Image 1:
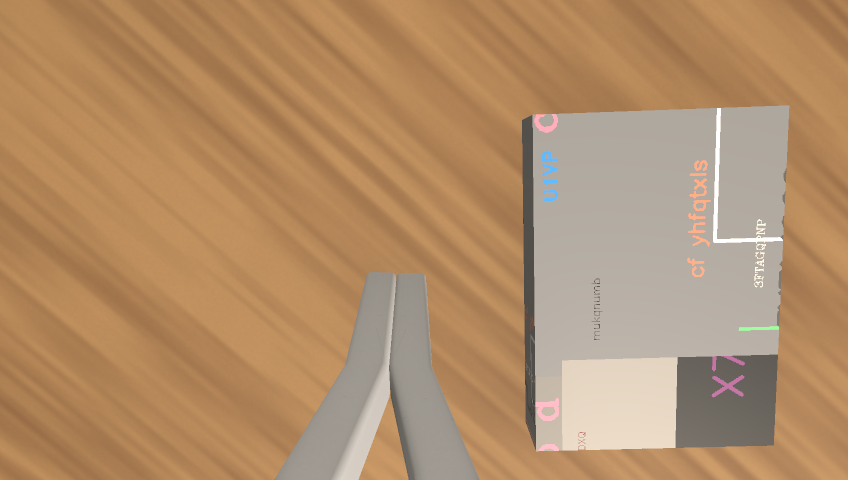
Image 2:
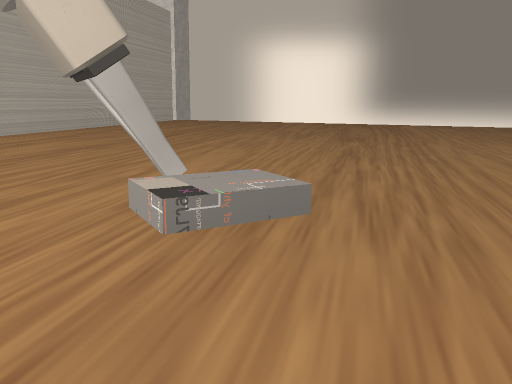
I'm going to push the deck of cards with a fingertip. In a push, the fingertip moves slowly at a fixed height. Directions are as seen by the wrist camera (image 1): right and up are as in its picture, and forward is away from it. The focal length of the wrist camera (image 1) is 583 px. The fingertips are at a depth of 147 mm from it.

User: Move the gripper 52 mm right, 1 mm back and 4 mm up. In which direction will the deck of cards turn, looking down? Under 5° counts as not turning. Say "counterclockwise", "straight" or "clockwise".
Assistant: straight
